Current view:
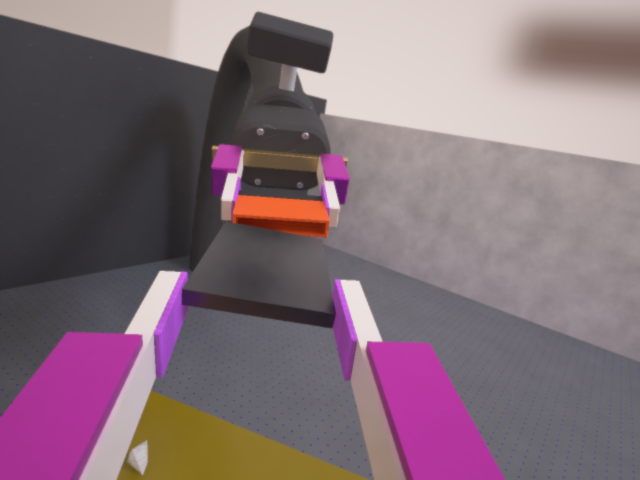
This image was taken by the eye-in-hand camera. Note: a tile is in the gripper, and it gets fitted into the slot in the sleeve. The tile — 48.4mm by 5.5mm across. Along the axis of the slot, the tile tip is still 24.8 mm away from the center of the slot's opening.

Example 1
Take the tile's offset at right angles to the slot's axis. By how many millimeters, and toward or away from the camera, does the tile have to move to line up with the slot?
5.0 mm away from the camera.

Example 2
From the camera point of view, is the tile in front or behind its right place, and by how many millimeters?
In front, 5.0 mm

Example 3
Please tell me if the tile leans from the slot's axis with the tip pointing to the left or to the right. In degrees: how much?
right, 3°

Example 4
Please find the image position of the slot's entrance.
(281, 226)

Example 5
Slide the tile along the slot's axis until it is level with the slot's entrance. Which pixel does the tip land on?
(274, 217)

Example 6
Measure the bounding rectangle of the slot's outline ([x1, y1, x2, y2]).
[235, 217, 326, 234]

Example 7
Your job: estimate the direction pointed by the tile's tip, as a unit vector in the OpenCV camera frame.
[-0.05, -0.30, 0.95]

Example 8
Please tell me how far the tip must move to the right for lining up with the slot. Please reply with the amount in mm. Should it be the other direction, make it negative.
4.0

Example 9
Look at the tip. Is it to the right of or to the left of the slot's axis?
left

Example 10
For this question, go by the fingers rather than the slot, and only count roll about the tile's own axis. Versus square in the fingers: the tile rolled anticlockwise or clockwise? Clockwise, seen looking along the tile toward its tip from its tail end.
clockwise

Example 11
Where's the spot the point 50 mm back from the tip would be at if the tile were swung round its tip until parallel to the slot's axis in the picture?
(273, 286)

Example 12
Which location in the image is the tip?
(273, 235)

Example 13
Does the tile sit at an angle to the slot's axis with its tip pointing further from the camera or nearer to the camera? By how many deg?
further, 6°

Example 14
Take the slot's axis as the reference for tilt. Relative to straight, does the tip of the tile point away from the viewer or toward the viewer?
away

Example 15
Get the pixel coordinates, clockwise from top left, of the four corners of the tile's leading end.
(225, 221), (322, 238), (320, 249), (224, 231)

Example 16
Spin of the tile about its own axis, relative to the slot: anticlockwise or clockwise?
clockwise

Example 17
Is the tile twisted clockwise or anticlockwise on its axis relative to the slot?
clockwise

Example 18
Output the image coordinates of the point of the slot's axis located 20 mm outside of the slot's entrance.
(281, 240)
